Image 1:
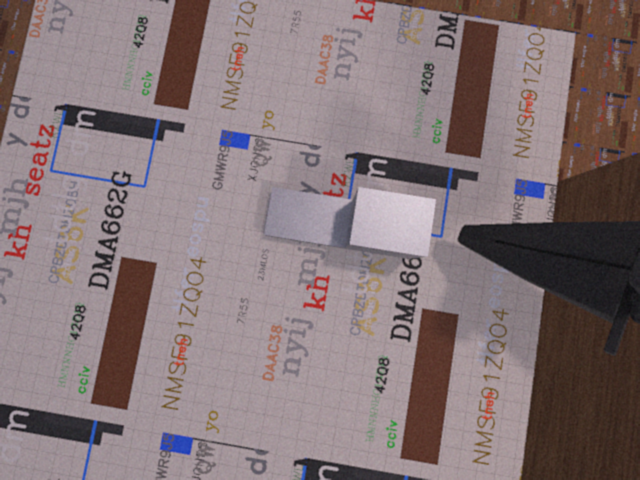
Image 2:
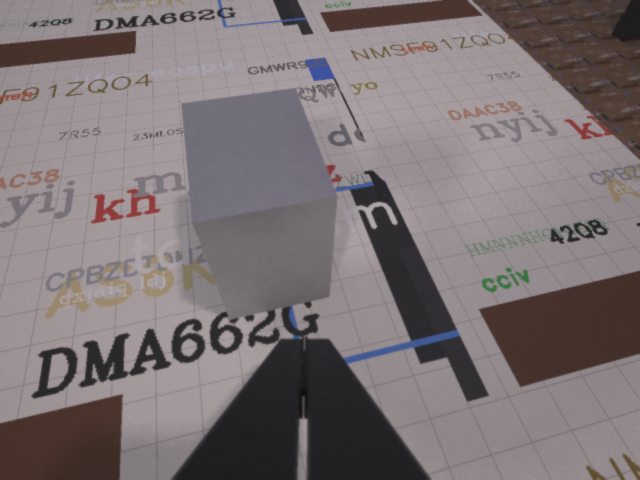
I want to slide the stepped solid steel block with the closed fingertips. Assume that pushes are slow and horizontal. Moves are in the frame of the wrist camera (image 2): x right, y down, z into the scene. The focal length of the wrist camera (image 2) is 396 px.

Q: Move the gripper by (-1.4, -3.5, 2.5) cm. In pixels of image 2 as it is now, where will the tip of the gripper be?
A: (272, 242)

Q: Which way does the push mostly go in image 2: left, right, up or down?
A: up

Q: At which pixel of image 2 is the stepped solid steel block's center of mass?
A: (257, 193)

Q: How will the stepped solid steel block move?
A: It slides along with almost no turn.
